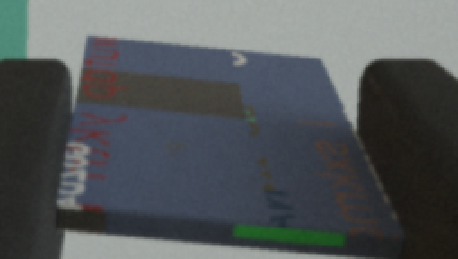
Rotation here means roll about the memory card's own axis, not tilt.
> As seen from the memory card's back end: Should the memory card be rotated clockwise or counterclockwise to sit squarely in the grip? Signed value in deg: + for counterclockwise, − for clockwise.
+6
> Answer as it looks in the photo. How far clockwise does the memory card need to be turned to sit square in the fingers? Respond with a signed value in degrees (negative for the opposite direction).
-6
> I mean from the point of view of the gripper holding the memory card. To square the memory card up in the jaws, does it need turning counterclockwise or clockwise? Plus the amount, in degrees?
6 degrees counterclockwise
